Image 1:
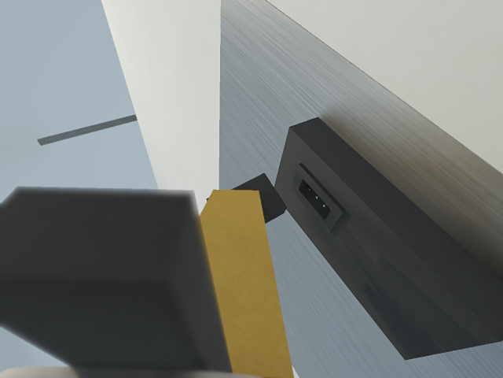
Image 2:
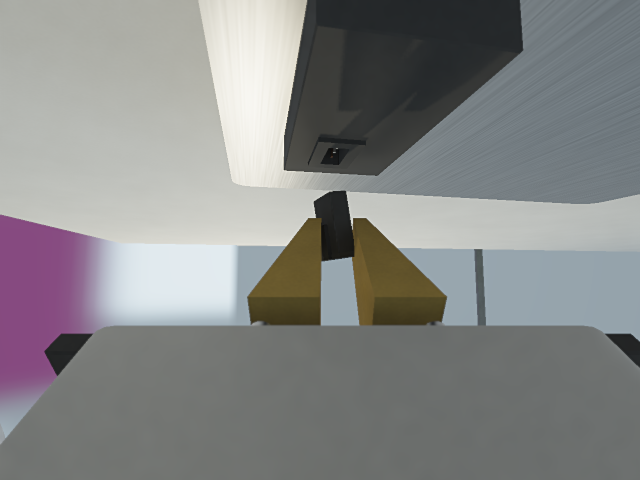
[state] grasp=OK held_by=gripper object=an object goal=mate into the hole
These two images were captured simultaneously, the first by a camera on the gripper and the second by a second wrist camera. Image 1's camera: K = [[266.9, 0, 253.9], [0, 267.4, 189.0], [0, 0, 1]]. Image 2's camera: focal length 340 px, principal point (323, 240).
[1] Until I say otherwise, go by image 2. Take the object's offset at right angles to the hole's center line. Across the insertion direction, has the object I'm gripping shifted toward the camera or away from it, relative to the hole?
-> It has shifted away from the camera.

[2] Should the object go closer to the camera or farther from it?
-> Closer

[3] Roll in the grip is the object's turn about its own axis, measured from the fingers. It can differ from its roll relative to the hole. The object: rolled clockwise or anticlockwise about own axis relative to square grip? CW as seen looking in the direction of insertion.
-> Clockwise

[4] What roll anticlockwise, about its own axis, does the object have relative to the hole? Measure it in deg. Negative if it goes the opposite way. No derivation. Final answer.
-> -12

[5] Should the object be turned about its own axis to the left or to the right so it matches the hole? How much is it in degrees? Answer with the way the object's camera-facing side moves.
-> Left, 12°

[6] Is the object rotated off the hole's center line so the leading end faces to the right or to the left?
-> Left

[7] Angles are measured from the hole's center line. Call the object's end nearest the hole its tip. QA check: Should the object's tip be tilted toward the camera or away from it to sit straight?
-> The tip should be tilted 3° away from the camera.
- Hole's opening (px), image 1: (313, 199)
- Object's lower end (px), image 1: (274, 192)
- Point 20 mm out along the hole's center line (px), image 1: (268, 221)
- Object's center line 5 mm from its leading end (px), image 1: (262, 199)
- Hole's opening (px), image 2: (334, 156)
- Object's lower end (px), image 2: (328, 196)
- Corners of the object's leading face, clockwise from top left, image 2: (312, 201), (329, 191), (346, 190), (328, 200)
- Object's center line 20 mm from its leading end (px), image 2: (337, 250)
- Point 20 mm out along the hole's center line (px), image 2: (334, 215)
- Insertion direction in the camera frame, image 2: [0.00, -0.99, 0.10]
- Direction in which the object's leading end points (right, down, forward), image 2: [-0.15, -0.99, 0.06]
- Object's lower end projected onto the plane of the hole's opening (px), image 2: (328, 165)
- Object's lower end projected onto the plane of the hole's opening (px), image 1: (298, 181)

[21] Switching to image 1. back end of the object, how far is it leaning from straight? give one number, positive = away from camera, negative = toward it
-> +9°

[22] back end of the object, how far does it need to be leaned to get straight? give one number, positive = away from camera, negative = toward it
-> -9°
